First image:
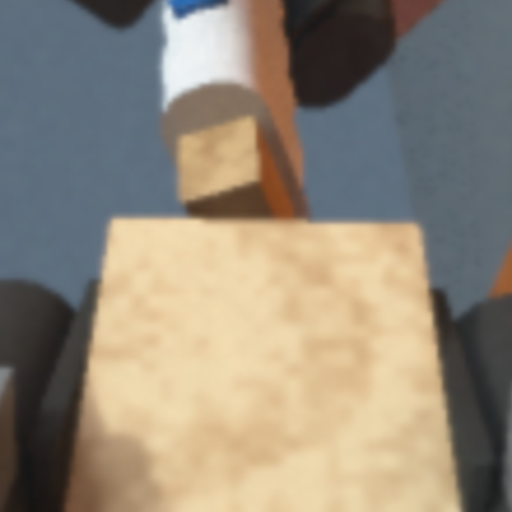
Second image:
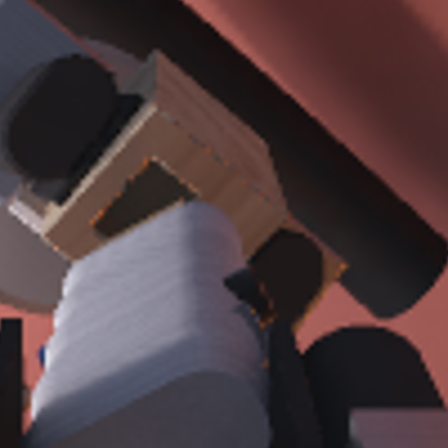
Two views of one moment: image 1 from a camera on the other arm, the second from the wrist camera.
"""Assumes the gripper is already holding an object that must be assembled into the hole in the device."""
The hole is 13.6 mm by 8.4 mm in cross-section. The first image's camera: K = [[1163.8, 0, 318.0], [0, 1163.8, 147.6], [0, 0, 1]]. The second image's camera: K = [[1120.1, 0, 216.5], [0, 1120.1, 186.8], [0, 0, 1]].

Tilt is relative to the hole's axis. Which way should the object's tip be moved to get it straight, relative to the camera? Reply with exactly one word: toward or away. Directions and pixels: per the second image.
toward

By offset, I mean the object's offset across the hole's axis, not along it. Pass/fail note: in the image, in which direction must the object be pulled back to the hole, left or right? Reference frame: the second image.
Left

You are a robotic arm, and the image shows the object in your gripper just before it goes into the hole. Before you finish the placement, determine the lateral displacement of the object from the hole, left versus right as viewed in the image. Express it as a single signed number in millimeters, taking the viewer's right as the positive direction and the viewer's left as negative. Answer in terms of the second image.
+1.5 mm

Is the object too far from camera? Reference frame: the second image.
Yes

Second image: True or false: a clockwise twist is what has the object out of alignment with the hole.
True

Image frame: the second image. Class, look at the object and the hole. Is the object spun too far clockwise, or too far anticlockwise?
clockwise

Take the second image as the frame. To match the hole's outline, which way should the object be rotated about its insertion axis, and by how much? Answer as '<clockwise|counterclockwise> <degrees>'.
counterclockwise 20.0
